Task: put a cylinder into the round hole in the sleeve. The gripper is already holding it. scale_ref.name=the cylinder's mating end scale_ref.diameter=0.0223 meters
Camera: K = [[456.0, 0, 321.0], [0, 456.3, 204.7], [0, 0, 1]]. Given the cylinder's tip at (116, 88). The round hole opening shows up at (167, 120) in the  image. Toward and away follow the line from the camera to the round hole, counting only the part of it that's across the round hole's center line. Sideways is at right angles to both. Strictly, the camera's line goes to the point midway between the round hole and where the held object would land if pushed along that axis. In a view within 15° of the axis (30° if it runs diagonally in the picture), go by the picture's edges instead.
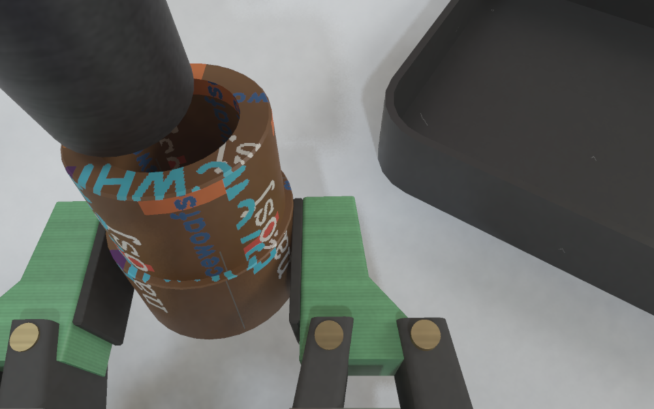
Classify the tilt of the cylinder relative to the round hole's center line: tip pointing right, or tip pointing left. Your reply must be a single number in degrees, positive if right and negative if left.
5
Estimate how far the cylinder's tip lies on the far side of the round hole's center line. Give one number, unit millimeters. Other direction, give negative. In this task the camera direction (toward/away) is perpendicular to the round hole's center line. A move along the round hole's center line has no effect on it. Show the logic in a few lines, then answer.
Tip at (116, 88), round hole at (167, 120)
Gap along the axis ≈ 6.1 mm
Pushed straight in, it lands at (131, 121)
Its miss has a component of 10.7 px away from the camera
Scale that way ≈ 3.9 px/mm
Offset = 10.7 / 3.9 = 2.7 mm
Answer: 2.7
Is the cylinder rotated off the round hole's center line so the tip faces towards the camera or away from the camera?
away
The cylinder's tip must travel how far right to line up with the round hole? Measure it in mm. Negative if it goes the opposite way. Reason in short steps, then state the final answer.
Tip at (116, 88), round hole at (167, 120)
Gap along the axis ≈ 6.1 mm
Pushed straight in, it lands at (131, 121)
Its miss has a component of 33.6 px left
Scale that way ≈ 6.67 px/mm
Offset = 33.6 / 6.67 = 5.0 mm
Answer: 5.0
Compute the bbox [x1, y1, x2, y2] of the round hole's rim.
[93, 78, 240, 172]
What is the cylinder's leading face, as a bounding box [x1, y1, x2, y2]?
[38, 27, 193, 156]
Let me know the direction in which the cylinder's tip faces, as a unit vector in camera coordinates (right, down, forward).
[-0.03, 0.35, 0.94]
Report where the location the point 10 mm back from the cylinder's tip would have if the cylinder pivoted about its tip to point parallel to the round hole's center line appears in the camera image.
(87, 23)
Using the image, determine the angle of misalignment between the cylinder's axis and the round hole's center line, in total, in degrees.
20
